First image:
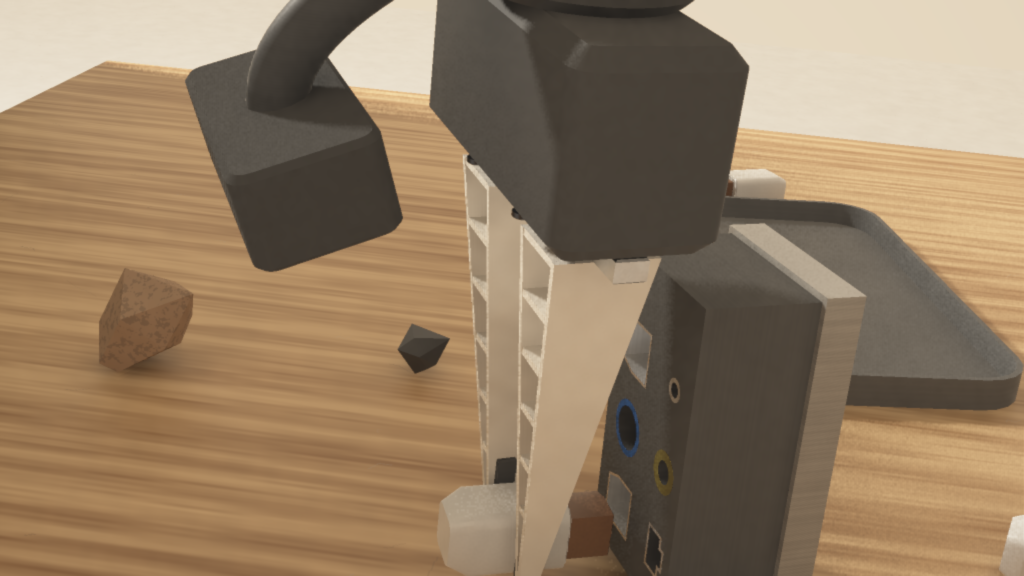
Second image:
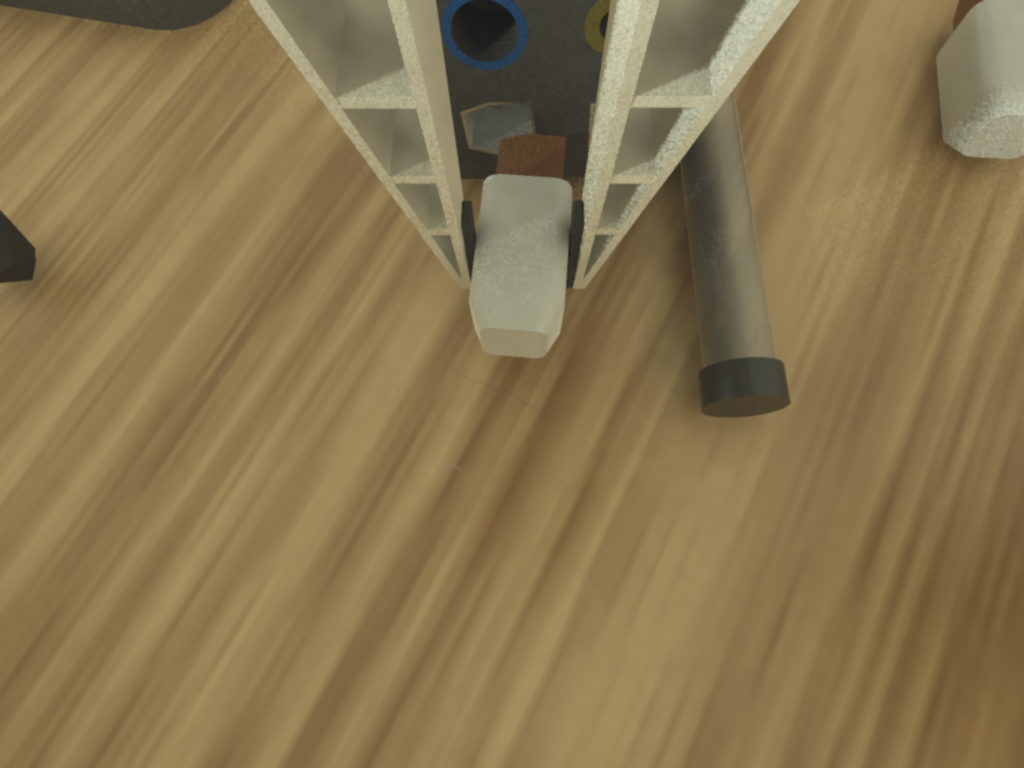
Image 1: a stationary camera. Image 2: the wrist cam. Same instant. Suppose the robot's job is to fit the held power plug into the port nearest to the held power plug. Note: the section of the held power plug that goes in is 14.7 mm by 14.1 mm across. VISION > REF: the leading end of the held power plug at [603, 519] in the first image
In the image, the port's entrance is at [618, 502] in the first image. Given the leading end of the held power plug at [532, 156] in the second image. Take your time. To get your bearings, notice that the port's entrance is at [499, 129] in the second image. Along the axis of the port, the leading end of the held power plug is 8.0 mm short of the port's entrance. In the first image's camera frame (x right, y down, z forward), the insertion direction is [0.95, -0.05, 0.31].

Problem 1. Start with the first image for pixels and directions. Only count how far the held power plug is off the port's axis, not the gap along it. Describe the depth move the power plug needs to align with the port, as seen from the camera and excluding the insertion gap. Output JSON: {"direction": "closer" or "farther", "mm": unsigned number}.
{"direction": "farther", "mm": 6.7}

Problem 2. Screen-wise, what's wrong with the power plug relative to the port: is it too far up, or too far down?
It's too far down on the screen.

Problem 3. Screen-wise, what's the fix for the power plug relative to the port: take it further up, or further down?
Take it further up on the screen.

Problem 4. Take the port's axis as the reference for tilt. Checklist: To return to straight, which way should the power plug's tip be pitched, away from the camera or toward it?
The tip should be pitched 2.1° away from the camera.

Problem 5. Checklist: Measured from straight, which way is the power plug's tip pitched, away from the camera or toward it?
The tip is pitched 2.1° toward the camera.

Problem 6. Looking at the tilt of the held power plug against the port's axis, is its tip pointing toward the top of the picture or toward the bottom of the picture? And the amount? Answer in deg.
down, 1.5°

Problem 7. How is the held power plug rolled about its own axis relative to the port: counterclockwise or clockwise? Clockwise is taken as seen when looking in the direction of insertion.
clockwise

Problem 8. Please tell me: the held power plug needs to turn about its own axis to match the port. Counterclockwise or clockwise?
counterclockwise
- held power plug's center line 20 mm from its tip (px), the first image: [537, 525]
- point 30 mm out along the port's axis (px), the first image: [522, 512]
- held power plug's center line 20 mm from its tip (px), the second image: [525, 230]
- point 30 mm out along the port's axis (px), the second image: [492, 238]
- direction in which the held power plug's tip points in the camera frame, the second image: [0.09, -0.95, 0.29]
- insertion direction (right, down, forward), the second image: [0.04, -0.95, 0.29]
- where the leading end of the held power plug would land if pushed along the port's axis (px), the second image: [533, 128]
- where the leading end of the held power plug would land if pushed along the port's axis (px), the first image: [628, 516]

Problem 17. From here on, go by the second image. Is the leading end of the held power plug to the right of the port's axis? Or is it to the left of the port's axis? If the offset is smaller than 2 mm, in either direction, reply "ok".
right
